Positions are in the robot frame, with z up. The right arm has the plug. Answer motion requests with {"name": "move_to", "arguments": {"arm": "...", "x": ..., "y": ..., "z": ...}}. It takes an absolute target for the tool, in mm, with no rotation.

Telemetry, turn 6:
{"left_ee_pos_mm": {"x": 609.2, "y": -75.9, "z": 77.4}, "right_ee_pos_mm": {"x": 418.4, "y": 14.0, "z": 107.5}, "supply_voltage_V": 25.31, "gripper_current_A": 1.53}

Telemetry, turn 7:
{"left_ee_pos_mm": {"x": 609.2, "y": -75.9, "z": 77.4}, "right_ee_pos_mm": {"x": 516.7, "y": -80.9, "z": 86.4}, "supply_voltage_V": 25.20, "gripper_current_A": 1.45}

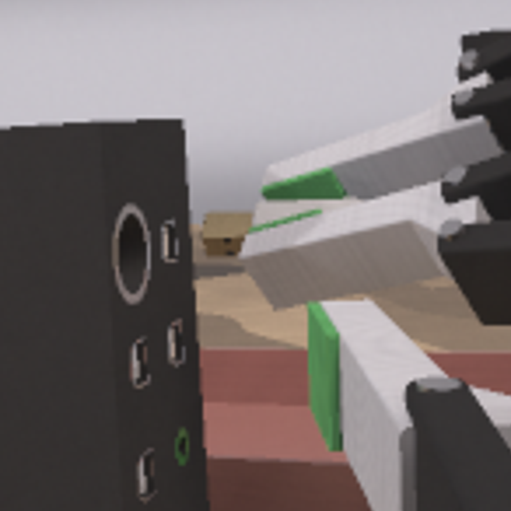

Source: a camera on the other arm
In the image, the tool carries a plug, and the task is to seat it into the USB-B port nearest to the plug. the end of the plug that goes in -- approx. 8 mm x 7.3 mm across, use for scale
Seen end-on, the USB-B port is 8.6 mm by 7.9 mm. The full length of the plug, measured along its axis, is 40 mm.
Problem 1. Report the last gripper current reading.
1.45 A

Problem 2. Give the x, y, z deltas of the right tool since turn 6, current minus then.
{"x": 98.3, "y": -94.9, "z": -21.1}
